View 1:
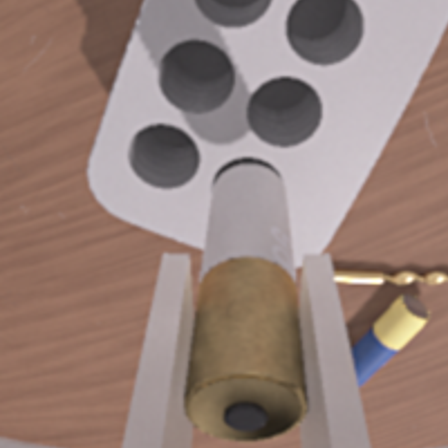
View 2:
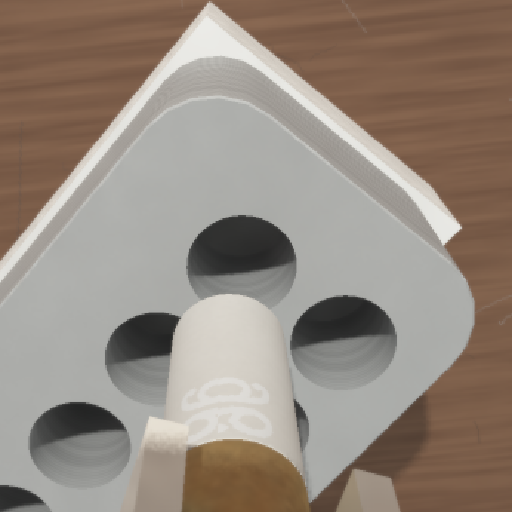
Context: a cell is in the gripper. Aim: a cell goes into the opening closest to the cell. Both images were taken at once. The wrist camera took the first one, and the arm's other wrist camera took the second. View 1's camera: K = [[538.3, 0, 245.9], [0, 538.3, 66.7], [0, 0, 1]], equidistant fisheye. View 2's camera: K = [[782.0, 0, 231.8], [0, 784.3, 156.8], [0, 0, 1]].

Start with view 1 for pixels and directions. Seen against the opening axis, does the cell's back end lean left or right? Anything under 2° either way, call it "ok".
ok
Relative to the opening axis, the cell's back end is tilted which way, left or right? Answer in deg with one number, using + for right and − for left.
-1
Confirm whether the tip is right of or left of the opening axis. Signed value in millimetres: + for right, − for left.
0.3
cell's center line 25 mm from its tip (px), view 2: (231, 478)
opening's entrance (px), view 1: (247, 189)
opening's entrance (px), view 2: (241, 266)
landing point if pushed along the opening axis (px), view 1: (249, 167)
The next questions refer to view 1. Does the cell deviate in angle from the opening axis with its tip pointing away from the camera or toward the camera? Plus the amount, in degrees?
0°
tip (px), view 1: (249, 196)
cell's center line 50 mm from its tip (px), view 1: (245, 412)
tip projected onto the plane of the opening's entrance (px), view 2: (228, 299)
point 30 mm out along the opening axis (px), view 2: (246, 390)
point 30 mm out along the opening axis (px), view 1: (247, 277)
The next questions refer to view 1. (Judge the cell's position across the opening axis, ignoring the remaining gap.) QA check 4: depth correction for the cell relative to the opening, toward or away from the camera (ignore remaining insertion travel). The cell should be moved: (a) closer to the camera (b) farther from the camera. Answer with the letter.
b
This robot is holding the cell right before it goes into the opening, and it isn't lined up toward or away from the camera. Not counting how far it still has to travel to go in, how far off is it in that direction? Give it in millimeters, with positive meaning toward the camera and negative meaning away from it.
+5.3 mm
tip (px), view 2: (228, 343)
